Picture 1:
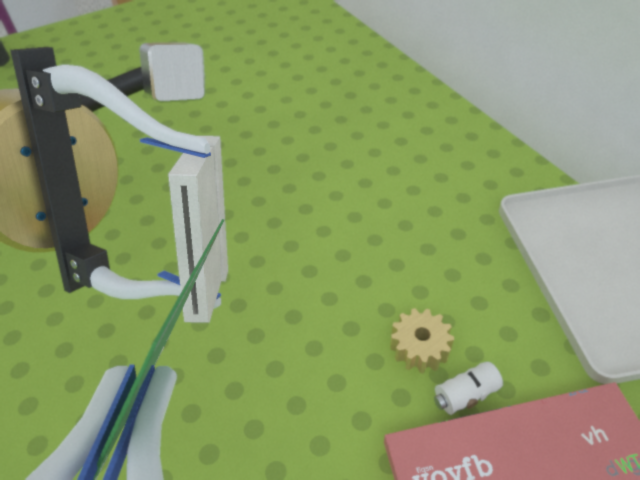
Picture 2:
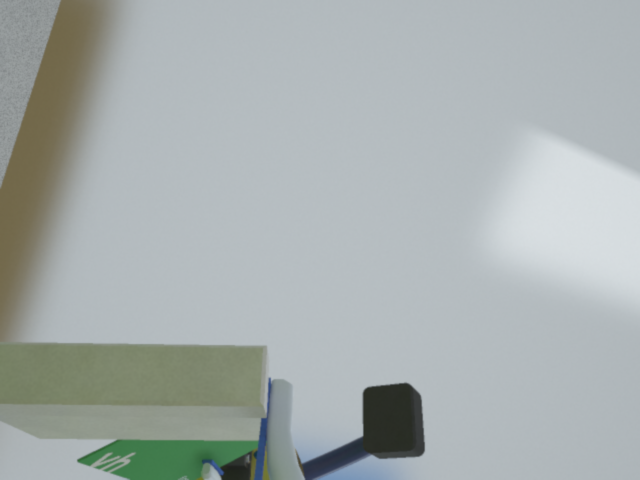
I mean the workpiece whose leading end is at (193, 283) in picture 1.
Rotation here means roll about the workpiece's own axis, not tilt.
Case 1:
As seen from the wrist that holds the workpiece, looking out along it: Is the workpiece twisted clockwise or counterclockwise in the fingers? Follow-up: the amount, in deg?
26° clockwise
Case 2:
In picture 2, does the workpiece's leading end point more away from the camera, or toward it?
Toward
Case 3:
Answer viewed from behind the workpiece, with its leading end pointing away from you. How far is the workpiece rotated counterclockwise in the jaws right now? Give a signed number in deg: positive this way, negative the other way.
-26
